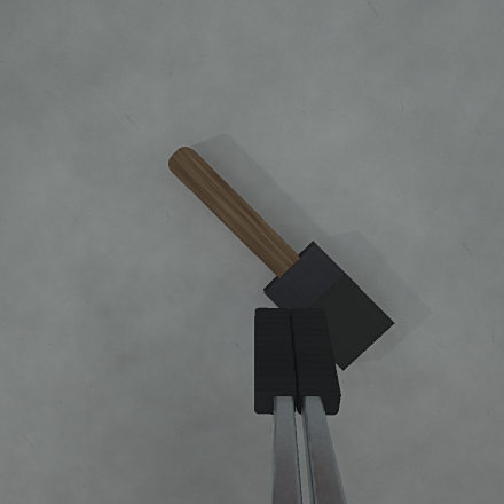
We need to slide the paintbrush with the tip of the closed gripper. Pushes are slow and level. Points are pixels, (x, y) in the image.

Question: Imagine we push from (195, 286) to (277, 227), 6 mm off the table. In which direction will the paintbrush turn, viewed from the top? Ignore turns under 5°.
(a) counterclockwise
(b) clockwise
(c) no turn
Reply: b
